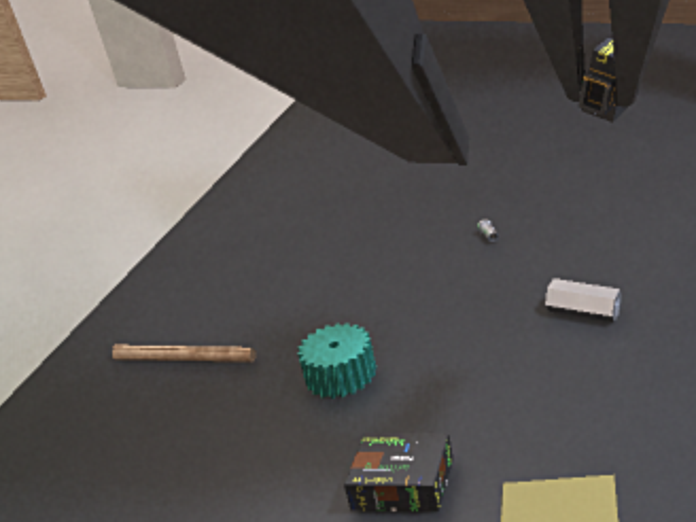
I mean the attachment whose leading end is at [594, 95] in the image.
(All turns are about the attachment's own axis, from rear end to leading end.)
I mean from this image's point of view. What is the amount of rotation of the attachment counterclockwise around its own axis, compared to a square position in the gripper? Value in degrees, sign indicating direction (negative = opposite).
-15
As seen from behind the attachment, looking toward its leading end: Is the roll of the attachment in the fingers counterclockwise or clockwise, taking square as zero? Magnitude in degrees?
15° counterclockwise
